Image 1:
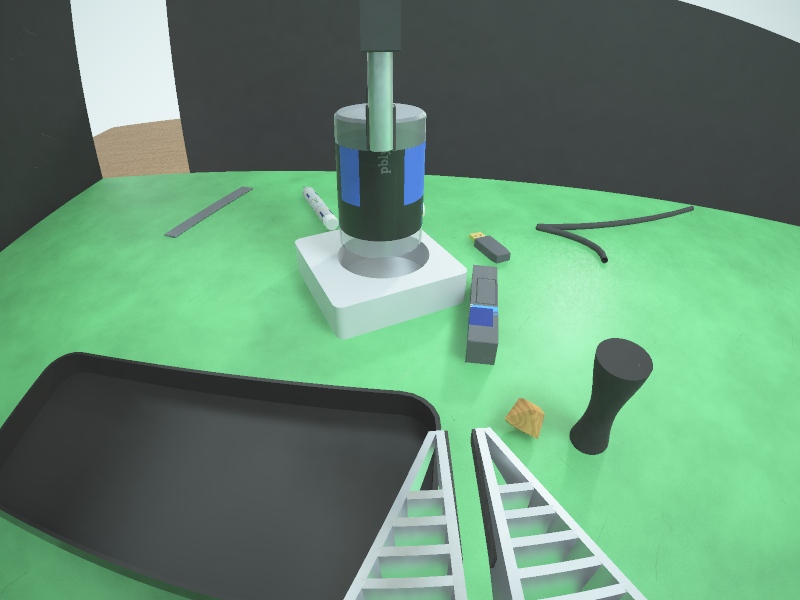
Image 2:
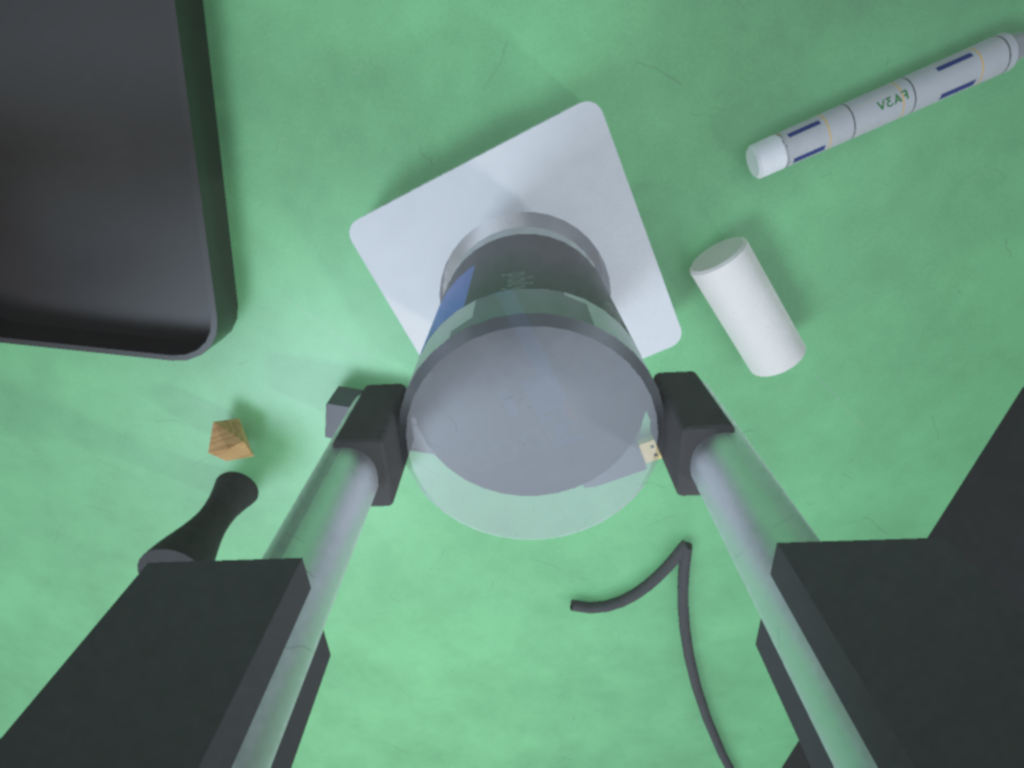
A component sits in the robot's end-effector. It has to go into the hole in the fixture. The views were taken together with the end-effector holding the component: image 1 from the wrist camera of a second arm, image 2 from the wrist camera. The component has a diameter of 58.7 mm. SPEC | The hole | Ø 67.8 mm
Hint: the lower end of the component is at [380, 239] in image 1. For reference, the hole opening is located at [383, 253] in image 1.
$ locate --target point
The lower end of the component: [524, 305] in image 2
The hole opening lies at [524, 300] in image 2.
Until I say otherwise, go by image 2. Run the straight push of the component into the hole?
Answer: Yes. It's lined up and straight, so push it straight in.
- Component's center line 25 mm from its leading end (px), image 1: [380, 207]
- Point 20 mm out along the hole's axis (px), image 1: [382, 229]
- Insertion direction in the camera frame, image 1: [0.00, 0.81, 0.59]
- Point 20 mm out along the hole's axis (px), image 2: [525, 316]
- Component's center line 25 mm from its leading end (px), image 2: [526, 329]
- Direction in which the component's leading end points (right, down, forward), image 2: [0.01, -0.45, 0.90]
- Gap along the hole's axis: 11.7 mm
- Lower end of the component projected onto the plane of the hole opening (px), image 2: [524, 296]
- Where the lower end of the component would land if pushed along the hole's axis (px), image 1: [381, 253]

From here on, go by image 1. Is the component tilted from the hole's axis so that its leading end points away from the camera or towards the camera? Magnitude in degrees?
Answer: 0°
